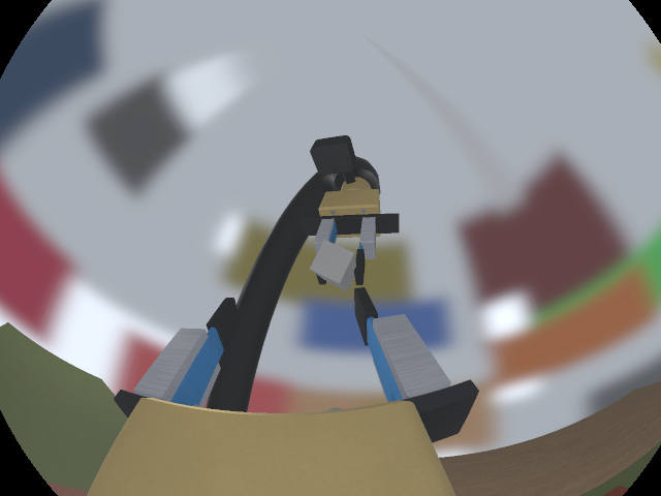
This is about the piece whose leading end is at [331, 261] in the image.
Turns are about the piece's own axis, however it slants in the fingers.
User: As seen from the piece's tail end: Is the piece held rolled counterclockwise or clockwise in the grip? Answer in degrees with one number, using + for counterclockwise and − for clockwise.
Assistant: 24
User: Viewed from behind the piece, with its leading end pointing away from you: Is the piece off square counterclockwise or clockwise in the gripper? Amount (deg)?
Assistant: counterclockwise, 24°
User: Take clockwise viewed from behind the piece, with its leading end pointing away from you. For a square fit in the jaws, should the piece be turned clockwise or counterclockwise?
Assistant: clockwise
